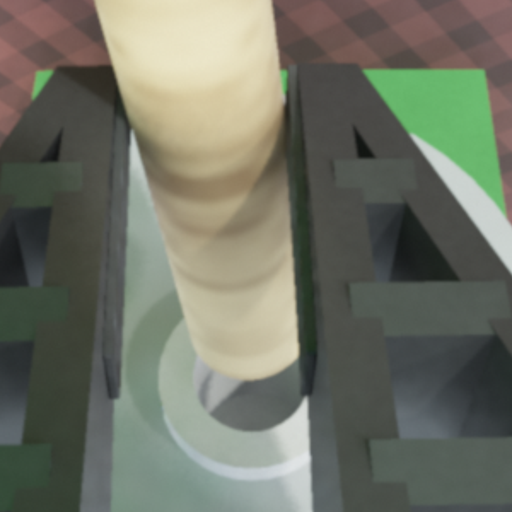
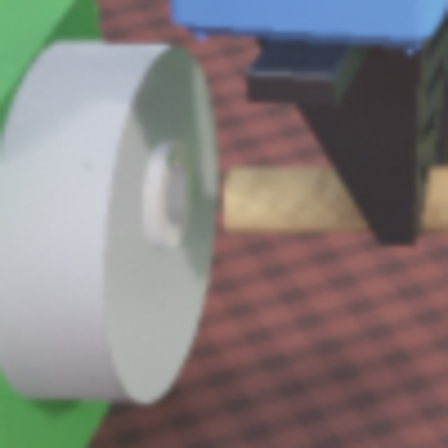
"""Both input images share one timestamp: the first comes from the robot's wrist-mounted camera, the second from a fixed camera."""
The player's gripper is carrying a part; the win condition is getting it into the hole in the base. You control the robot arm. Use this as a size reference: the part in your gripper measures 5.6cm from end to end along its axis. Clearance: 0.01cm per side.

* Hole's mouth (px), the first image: [251, 374]
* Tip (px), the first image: [249, 321]
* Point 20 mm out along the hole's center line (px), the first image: [247, 276]
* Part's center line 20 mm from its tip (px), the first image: [226, 209]
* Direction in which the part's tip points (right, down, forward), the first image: [0.11, 0.67, 0.74]
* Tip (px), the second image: [230, 199]
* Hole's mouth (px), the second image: [175, 194]
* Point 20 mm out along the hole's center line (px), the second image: [284, 198]
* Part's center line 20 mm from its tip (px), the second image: [341, 199]
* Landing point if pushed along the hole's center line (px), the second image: [176, 197]
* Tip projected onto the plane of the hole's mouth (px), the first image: [251, 368]
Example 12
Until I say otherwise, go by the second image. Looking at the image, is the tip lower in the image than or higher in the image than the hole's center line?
Lower
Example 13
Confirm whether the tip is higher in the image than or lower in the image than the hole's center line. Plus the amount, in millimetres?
Lower, 0.6 mm
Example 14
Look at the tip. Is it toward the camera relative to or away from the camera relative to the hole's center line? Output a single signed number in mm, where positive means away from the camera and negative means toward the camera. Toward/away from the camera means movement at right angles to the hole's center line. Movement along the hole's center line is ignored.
+0.4
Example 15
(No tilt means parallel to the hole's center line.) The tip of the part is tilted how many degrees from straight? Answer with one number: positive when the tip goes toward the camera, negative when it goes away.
+4°
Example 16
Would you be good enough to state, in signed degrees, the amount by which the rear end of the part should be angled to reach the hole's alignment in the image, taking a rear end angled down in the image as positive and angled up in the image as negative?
+2°
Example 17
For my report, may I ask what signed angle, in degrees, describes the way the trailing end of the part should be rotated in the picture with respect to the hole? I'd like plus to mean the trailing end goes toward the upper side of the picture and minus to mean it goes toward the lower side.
-2°
